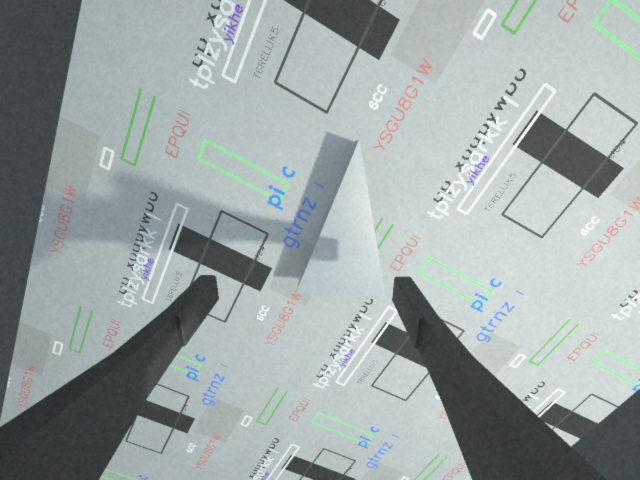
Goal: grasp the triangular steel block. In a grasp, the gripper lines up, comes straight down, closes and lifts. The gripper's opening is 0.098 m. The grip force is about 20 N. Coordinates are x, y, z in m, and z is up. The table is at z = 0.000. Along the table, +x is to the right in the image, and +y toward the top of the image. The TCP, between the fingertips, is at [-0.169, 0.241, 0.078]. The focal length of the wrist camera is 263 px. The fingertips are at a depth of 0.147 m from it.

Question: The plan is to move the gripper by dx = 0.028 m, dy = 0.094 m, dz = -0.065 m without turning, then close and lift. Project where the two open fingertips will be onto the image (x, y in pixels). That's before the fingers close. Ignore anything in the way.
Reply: [278, 120] and [422, 120]

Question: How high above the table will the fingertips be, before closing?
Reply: 0.013 m

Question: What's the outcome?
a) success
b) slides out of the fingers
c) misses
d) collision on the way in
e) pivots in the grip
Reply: c

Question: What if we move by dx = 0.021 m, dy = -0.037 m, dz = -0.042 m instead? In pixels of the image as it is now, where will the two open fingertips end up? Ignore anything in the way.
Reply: [272, 305] and [402, 306]

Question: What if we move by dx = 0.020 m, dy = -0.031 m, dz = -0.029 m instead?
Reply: [267, 307] and [408, 308]

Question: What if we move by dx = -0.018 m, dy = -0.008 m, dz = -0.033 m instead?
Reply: [212, 274] and [354, 275]

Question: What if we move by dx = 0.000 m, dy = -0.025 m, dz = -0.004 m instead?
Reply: [225, 321] and [387, 322]
